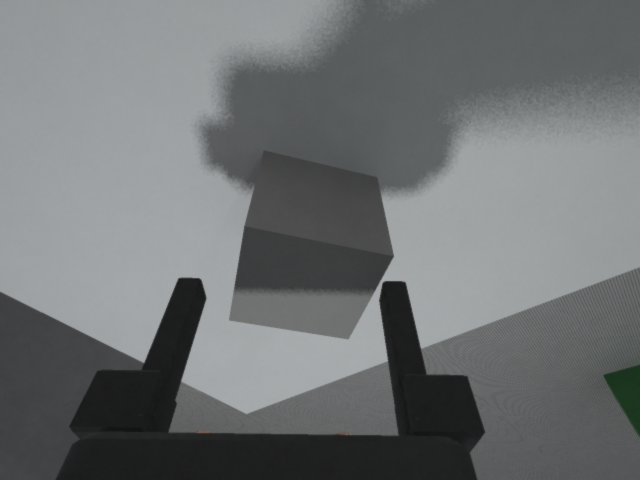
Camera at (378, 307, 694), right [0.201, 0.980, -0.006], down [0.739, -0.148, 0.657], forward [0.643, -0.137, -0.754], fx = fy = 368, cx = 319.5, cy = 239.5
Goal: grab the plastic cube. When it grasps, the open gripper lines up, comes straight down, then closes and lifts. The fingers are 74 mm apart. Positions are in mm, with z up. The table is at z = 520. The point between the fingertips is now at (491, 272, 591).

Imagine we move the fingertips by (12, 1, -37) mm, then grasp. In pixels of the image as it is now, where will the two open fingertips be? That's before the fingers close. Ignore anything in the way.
(233, 248) and (376, 250)

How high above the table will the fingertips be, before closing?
34 mm

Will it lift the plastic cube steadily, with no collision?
Yes.
